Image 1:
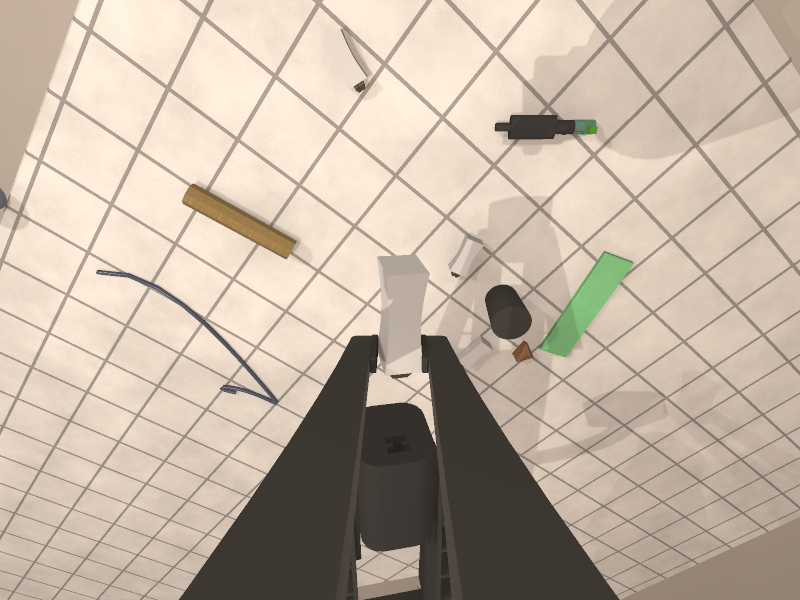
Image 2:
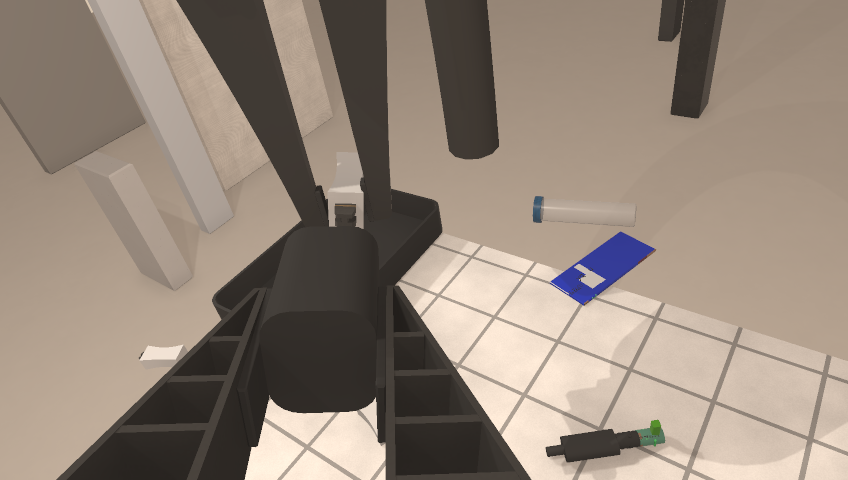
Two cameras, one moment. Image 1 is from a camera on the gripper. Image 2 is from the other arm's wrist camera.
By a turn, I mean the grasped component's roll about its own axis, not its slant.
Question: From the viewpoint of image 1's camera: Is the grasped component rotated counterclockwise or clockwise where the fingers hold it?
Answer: counterclockwise
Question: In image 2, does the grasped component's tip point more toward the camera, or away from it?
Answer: toward
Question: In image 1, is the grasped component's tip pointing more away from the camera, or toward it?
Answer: away
